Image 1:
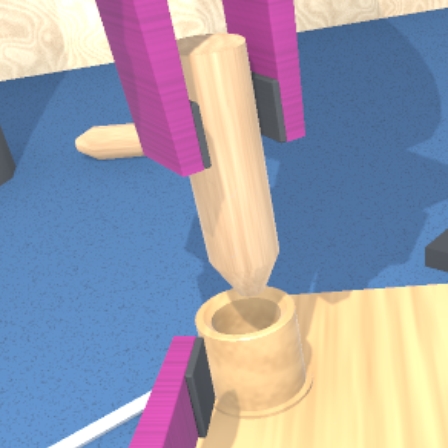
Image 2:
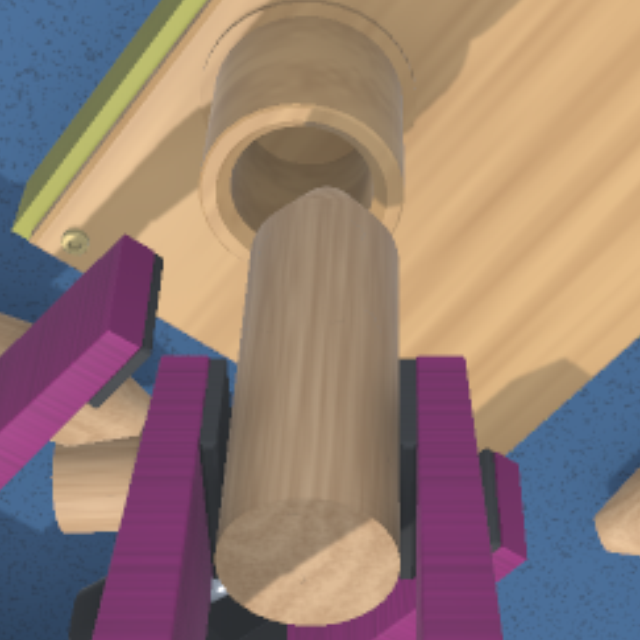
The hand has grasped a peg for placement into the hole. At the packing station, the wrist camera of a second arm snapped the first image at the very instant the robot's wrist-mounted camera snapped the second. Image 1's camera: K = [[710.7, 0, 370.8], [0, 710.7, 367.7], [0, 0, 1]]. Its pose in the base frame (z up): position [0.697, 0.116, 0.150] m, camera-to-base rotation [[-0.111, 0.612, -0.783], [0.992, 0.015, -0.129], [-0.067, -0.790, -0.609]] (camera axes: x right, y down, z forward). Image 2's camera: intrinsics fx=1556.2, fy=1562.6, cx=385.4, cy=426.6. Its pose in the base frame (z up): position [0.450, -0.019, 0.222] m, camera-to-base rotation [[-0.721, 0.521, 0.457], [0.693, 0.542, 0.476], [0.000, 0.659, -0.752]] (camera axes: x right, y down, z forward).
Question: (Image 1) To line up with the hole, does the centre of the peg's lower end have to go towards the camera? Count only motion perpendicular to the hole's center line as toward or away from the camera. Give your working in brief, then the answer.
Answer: Image 1: leading end at (251, 289), hole at (245, 310)
Image 2: leading end at (327, 210), hole at (301, 196)
Let g be the gap along the axis, d the offset away from image 1's camera, and s the offset to the right in image 1
s ≈ 2.8 mm
In image 1 it looks 5.4 mm out along the axis: 0.85 g + 0.52 d = 5.4
In image 2 it looks 1.5 mm out along the axis: 0.54 g - 0.79 d + 0.29 s = 1.5
Solving: g = 4.9 mm, d = 2.4 mm
So: Yes
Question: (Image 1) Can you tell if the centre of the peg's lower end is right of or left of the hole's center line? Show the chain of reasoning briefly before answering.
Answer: Leading end at (251, 289), hole at (245, 310)
Gap along the axis ≈ 4.9 mm
Pushed straight in, it lands at (254, 304)
Its miss has a component of 10.3 px right
Scale that way ≈ 3.65 px/mm
Offset = 10.3 / 3.65 = 2.8 mm
So: Right
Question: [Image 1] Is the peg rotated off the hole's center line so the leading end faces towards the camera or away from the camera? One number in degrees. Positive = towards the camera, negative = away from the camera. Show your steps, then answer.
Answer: If it were straight, the peg would be seen about 60° from end-on
It's seen about 60° from end-on
Its tail end leans 60 - 60 = 0°
So: 0
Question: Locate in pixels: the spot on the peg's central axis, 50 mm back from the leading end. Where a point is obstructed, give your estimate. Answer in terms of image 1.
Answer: (214, 105)
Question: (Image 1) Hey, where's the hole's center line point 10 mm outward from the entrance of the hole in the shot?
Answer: (238, 279)
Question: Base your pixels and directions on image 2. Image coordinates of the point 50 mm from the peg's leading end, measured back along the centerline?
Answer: (312, 473)
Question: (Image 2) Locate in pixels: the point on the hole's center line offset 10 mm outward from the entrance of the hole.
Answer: (298, 239)
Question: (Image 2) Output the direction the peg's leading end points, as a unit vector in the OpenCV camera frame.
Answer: [0.00, -0.67, 0.75]
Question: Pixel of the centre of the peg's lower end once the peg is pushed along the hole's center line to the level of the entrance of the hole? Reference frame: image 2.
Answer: (328, 190)
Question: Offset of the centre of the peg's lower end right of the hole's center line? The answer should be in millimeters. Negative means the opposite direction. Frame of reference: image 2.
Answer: 3.5
